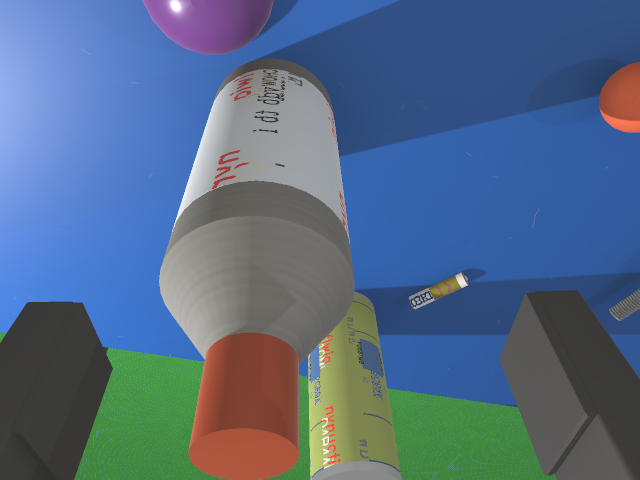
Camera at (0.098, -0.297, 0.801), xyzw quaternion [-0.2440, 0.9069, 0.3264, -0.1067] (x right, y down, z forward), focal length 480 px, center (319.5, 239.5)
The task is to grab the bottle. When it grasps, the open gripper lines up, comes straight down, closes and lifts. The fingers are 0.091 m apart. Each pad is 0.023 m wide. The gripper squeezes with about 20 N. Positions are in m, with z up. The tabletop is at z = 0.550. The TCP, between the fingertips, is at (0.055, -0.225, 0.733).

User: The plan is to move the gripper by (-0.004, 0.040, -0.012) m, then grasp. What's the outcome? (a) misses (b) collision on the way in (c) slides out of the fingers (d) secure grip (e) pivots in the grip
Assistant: d

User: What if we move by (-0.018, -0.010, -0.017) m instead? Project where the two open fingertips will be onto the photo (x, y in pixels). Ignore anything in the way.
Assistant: (205, 282) and (567, 274)

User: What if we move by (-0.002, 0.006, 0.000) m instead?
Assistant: (100, 352) and (497, 342)
